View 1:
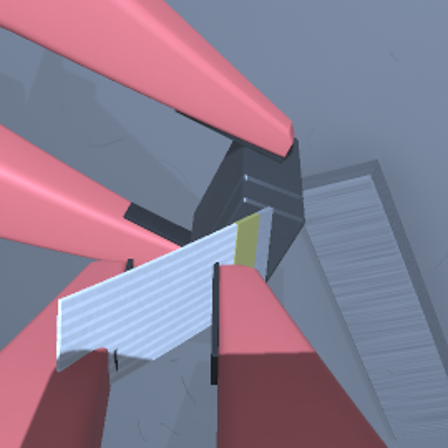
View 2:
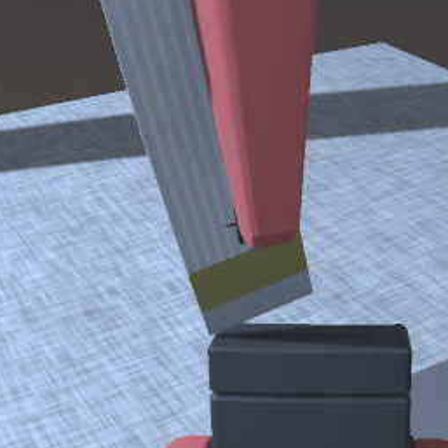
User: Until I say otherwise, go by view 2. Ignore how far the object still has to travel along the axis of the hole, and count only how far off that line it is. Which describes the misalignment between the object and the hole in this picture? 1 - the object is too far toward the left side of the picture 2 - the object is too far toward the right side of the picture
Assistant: 1

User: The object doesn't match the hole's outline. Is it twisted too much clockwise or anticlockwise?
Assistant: anticlockwise

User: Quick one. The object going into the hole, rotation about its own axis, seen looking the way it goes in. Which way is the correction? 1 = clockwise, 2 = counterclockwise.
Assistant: 1

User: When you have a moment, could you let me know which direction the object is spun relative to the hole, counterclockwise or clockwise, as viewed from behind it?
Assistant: Counterclockwise

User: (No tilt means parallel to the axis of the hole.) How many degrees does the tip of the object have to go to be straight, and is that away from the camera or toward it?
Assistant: 33°, toward the camera

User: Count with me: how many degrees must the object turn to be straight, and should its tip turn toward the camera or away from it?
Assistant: 33 degrees, toward the camera.

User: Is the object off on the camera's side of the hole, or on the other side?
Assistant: the other side

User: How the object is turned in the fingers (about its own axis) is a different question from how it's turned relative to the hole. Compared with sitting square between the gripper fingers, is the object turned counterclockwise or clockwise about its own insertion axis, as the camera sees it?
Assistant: Clockwise

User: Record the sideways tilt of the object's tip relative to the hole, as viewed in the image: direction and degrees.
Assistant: Right, 9°
